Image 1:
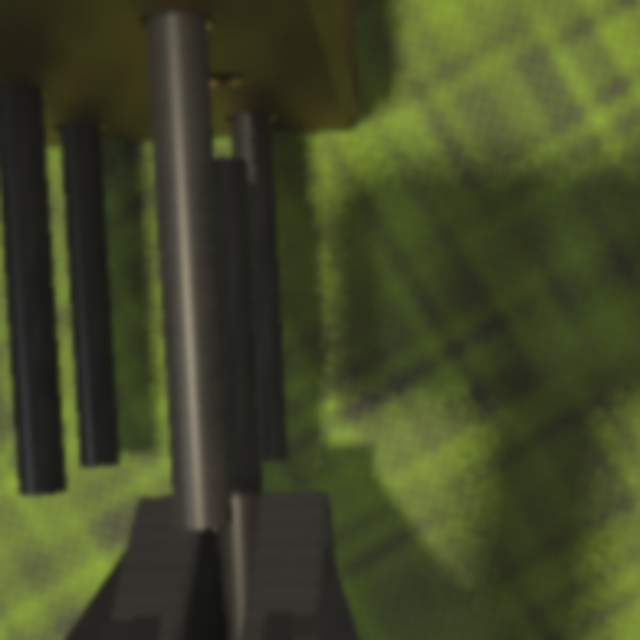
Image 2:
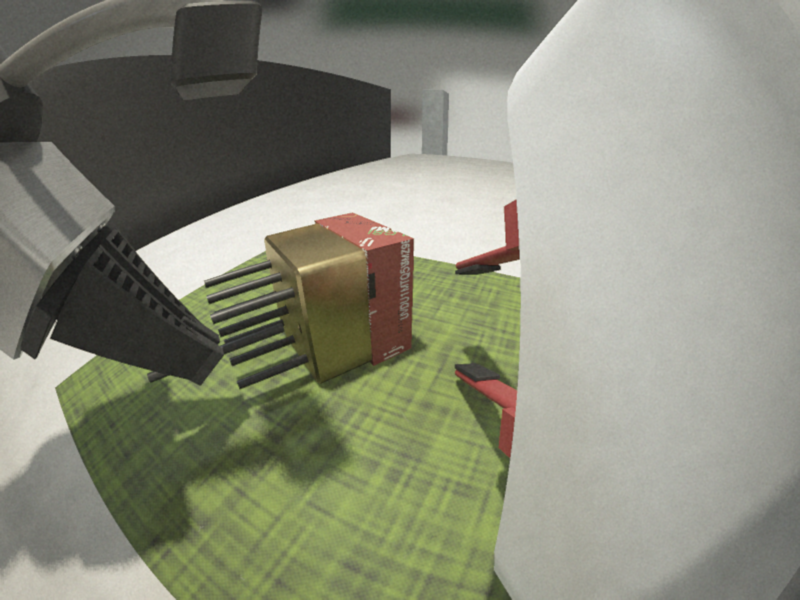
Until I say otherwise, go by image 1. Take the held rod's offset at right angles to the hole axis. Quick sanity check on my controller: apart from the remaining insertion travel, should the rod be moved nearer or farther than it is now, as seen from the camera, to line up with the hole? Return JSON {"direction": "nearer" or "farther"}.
{"direction": "farther"}
